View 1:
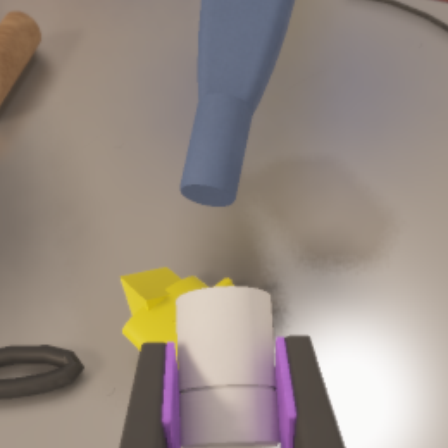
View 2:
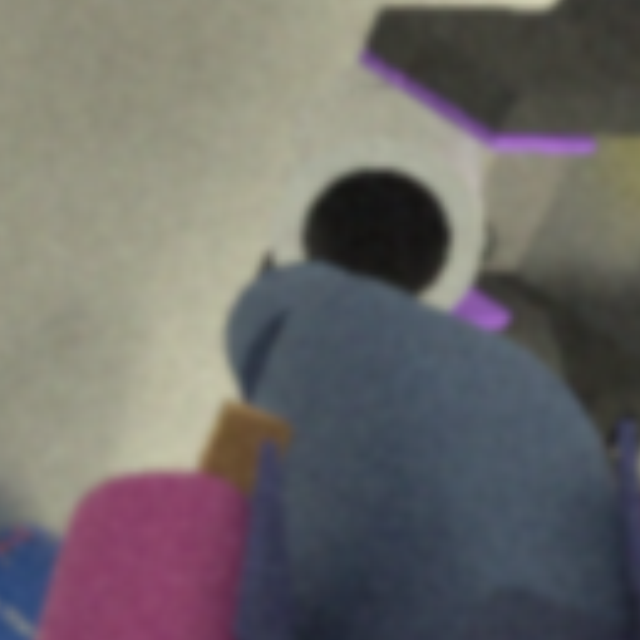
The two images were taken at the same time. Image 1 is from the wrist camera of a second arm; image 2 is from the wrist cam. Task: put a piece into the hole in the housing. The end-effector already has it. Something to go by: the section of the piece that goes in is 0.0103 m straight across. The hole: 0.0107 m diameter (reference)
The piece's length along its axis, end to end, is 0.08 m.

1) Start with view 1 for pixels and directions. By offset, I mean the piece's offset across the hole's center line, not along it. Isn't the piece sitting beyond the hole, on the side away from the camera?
Yes
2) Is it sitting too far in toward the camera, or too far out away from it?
Too far out away from it
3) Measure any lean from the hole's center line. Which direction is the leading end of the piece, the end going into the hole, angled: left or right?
left
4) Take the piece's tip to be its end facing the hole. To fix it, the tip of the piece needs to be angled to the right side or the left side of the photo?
It needs to be angled to the right side.
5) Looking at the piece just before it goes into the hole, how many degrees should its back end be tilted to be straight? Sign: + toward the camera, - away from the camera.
-4°
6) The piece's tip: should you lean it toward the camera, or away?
toward
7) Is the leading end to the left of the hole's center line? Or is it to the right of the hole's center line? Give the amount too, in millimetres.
1.9 mm left
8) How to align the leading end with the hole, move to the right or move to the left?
right
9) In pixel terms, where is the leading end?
x=207, y=196
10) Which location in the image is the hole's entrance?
x=223, y=300
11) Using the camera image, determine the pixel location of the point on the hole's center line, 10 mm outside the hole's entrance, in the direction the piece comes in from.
x=220, y=243
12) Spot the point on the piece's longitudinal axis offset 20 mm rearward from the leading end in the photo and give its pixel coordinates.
x=228, y=94
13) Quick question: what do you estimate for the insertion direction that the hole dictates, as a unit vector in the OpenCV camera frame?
[0.03, 0.97, -0.22]
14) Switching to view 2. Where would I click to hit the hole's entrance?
x=376, y=238
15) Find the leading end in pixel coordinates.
x=300, y=337
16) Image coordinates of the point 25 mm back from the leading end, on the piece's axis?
x=342, y=408
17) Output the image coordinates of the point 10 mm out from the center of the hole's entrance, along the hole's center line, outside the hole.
x=372, y=282
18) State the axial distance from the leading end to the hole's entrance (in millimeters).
20.6
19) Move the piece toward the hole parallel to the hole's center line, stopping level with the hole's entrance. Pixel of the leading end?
x=317, y=240
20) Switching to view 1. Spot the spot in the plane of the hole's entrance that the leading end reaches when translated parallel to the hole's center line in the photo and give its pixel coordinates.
x=212, y=306
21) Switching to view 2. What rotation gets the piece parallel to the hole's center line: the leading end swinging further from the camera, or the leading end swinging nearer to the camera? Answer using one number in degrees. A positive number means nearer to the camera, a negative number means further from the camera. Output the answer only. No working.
12
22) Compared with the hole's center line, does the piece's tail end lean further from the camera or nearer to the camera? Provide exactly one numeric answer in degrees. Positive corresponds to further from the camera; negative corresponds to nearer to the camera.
-12
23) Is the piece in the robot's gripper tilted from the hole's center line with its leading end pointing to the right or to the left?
left
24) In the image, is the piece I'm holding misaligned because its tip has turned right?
No
